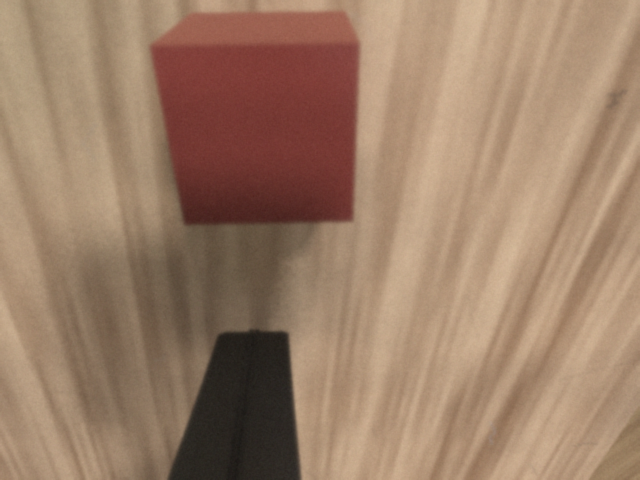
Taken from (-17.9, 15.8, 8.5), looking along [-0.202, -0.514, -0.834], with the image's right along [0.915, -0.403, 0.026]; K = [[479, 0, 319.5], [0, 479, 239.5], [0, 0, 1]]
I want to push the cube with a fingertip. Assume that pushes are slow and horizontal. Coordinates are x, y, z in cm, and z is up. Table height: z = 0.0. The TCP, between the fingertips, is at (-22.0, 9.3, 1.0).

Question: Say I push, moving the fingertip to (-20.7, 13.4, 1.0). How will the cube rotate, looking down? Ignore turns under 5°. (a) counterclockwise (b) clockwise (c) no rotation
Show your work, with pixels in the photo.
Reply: The push goes from (255, 342) to (210, 158).
In the photo, it goes mostly up.
The center of mass is at (268, 112). Projected to the push's height, it's at (269, 108).
The push's line passes left of the center of mass.
Pushing up, left of the center of mass, turns it clockwise.
Answer: b

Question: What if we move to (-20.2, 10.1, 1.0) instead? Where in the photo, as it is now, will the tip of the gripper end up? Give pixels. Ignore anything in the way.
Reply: (318, 290)
